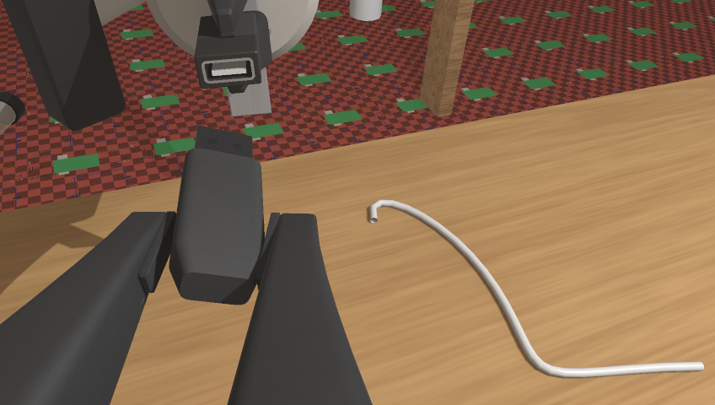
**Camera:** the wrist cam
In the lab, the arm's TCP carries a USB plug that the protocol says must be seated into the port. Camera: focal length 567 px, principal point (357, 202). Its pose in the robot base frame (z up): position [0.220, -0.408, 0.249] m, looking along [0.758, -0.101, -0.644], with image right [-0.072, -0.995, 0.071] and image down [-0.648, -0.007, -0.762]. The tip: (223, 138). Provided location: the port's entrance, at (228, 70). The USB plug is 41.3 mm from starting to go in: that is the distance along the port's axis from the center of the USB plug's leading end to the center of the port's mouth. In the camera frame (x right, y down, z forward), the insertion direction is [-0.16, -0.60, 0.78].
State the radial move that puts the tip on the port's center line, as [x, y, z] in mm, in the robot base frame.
[-0.1, -0.2, -2.4]
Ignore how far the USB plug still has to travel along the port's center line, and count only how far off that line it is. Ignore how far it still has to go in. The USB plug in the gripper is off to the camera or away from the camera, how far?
To the camera, 2.4 mm.
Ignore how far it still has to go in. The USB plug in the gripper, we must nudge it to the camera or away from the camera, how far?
Away from the camera, 2.4 mm.
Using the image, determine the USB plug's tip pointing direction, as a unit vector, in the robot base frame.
[1.00, 0.08, -0.05]
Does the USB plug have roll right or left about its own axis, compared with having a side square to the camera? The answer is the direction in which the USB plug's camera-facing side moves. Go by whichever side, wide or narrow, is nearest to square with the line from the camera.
right
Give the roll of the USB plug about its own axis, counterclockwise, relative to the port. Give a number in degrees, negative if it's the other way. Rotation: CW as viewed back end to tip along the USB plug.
-20
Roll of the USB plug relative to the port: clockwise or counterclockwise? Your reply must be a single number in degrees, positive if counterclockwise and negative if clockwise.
-20
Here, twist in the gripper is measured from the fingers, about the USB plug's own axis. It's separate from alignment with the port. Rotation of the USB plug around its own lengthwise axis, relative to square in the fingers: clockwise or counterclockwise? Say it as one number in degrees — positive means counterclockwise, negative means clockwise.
-20
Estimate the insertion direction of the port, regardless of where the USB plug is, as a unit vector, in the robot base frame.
[1.00, 0.08, -0.05]
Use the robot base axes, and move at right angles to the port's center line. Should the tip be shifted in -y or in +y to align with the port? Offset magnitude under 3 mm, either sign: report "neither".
neither
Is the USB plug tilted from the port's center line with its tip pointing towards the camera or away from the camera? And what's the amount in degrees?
0°
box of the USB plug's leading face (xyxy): [194, 124, 252, 152]
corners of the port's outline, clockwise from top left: (203, 63), (250, 59), (252, 77), (207, 81)
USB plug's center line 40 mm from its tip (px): (217, 261)
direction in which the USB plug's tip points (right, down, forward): [-0.16, -0.60, 0.78]
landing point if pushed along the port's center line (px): (227, 62)
